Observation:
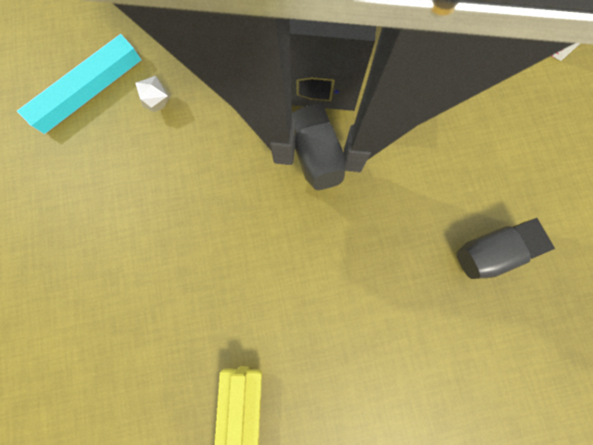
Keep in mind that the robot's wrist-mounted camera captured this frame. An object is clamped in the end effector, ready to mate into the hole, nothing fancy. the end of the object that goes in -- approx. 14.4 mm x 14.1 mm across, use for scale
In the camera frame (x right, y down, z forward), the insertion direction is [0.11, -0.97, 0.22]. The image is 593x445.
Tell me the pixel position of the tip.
x=306, y=117
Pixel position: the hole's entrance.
x=314, y=89
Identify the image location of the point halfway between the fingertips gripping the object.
x=318, y=155
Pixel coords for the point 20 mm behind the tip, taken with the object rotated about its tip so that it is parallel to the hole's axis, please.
x=301, y=159
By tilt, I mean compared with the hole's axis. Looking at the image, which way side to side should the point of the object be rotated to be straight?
Right
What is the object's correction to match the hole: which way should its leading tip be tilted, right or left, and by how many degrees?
Right, 22 degrees
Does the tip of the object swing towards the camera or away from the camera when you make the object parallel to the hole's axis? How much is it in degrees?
11° towards
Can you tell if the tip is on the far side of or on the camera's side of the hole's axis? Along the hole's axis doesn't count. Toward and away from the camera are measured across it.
Camera's side
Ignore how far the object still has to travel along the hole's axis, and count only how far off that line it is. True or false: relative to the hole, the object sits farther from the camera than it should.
False
